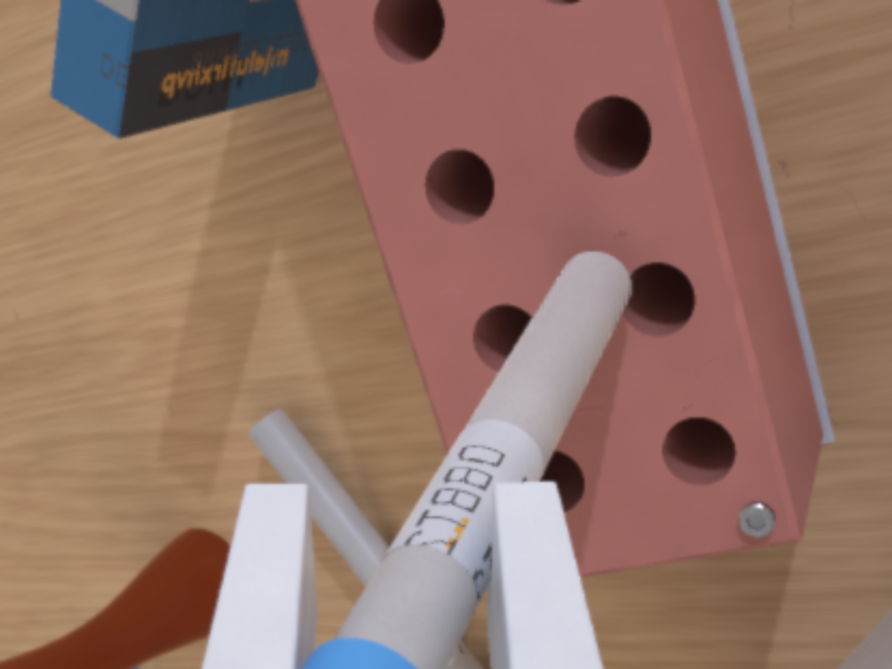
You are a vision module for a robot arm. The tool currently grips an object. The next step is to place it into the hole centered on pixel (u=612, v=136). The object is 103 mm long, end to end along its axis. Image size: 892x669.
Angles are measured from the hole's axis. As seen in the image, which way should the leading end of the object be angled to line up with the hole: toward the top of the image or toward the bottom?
bottom
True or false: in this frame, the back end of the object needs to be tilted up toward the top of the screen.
True
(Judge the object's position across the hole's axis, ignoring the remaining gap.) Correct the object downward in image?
No
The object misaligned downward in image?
Yes
